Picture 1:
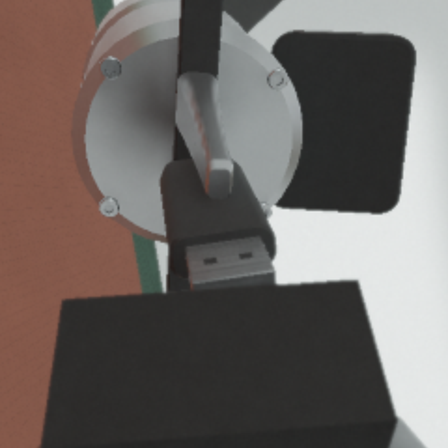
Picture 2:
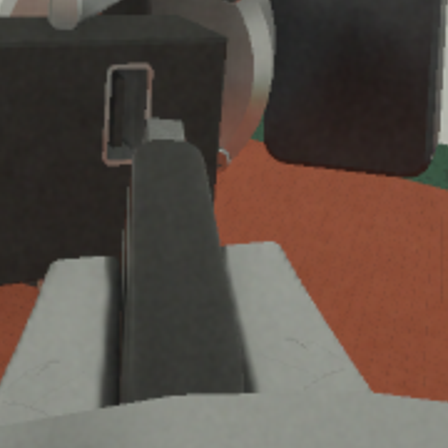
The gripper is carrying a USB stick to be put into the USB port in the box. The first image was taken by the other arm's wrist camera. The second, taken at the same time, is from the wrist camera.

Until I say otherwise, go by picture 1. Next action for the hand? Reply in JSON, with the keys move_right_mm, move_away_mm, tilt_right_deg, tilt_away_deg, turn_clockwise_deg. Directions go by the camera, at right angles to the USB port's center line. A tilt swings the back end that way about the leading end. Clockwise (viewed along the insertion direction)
{"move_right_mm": 3.0, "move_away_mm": 0.3, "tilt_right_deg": 6, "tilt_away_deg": -20, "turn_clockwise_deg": -2}
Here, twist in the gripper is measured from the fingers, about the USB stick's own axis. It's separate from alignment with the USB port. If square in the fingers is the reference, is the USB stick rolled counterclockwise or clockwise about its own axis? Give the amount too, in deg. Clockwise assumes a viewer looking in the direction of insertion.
Clockwise, 10.4°
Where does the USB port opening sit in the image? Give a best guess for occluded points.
[265, 356]
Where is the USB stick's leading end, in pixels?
[235, 290]
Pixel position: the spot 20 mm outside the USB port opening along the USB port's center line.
[250, 244]
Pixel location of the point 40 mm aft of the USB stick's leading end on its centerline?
[205, 192]
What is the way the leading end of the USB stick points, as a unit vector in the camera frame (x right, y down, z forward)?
[0.16, 0.41, -0.90]
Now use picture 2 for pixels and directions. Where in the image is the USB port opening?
[127, 114]
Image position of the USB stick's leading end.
[158, 163]
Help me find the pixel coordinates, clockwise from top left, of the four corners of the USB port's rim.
[111, 69], [148, 67], [142, 158], [106, 161]
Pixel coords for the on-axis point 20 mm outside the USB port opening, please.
[189, 164]
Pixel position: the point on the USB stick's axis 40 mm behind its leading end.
[174, 376]
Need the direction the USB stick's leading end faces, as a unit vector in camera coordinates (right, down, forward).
[-0.08, -0.26, 0.96]
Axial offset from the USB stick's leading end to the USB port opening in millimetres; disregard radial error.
11.2 mm
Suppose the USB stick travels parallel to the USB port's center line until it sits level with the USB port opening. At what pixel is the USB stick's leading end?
[127, 135]
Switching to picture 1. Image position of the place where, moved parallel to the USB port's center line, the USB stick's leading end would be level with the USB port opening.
[242, 357]
